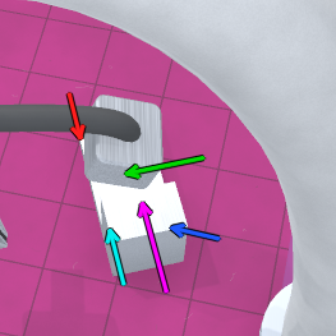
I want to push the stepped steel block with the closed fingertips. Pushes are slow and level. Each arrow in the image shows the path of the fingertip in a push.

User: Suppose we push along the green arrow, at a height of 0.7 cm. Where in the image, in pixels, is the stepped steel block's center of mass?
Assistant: [135, 208]

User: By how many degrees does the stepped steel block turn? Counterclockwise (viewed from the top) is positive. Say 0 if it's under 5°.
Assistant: 26
